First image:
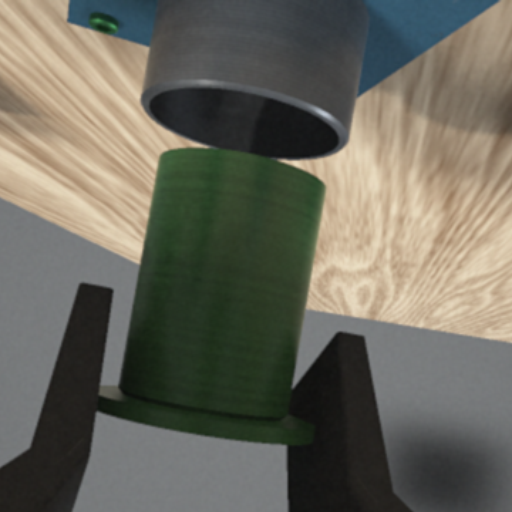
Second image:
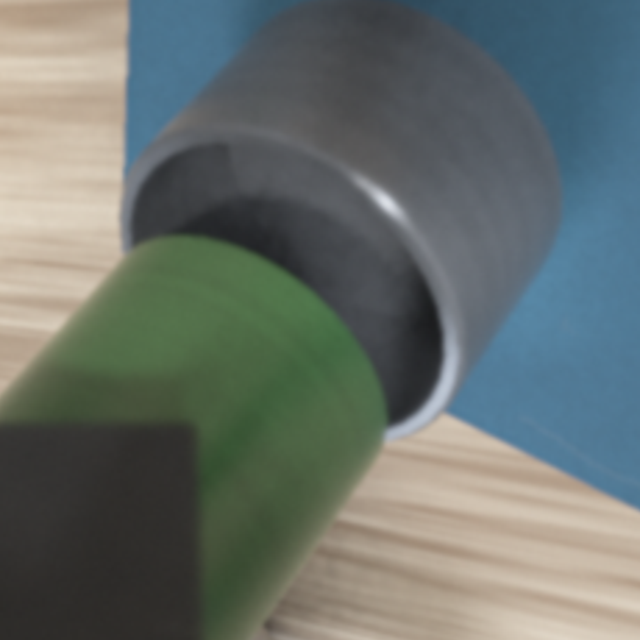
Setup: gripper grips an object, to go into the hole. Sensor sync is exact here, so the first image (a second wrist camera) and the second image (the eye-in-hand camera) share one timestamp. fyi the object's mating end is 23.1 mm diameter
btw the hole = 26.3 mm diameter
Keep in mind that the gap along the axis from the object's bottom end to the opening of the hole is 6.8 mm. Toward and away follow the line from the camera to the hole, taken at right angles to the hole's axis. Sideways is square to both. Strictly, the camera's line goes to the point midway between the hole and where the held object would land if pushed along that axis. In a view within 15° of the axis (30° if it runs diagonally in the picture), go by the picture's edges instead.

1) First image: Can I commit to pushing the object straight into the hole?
Yes. It's lined up and straight, so slide it straight in.
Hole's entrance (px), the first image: (244, 127)
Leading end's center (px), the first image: (242, 176)
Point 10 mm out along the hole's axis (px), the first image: (231, 198)
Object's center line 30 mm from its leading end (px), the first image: (204, 393)
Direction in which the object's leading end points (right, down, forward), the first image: [0.17, -0.98, 0.02]
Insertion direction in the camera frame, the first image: [0.17, -0.98, 0.02]
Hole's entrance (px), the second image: (280, 299)
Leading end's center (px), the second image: (241, 370)
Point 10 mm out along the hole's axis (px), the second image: (209, 388)
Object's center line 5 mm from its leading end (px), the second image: (204, 417)
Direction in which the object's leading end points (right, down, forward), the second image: [0.54, -0.71, 0.45]
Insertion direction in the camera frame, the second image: [0.54, -0.71, 0.45]
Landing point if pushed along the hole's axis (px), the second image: (288, 311)
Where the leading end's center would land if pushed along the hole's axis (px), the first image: (251, 127)
